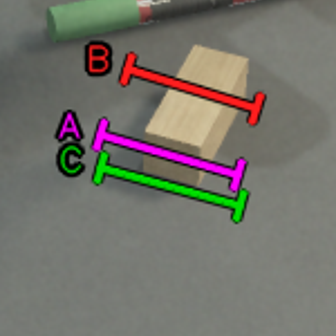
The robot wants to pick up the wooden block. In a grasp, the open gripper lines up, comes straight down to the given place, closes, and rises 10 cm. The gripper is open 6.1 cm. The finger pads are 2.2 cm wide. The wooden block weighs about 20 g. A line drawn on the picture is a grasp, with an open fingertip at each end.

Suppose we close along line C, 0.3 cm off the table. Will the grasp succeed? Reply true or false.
true
